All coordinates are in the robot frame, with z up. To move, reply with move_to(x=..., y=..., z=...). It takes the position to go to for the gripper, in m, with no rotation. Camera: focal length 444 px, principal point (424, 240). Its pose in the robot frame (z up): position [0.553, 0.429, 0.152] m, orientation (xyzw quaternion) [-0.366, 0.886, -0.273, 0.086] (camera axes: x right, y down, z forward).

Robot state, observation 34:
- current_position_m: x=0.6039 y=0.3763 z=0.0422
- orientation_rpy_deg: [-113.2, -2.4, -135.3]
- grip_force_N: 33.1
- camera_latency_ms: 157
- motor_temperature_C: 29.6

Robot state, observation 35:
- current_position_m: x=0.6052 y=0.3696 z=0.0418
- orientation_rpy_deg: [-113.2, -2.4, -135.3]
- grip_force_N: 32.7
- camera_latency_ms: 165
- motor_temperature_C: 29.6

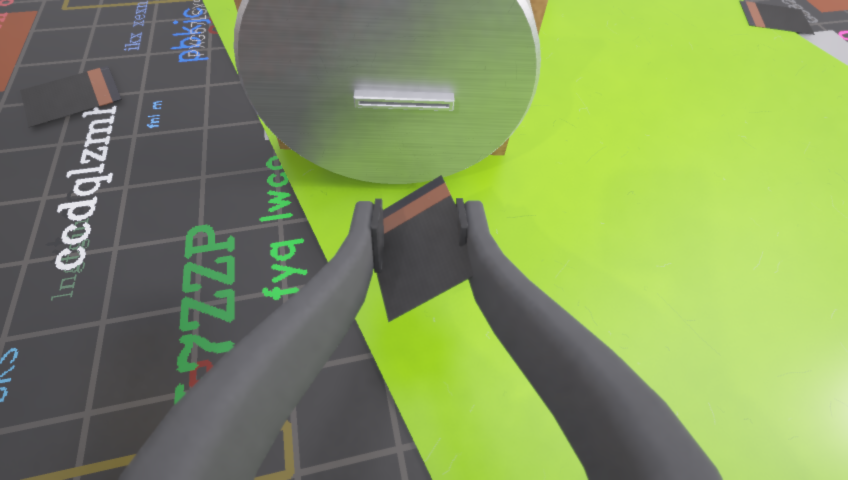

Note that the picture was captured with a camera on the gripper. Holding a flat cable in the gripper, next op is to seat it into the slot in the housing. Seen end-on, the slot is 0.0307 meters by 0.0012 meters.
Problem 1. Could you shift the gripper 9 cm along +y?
move_to(x=0.6052, y=0.4596, z=0.0418)
